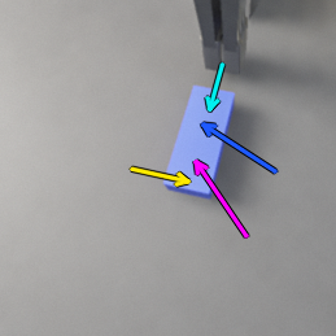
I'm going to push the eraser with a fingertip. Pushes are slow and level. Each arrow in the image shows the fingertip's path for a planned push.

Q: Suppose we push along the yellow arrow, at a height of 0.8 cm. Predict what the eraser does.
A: It slides, and turns counterclockwise by about 35° (seen from above).
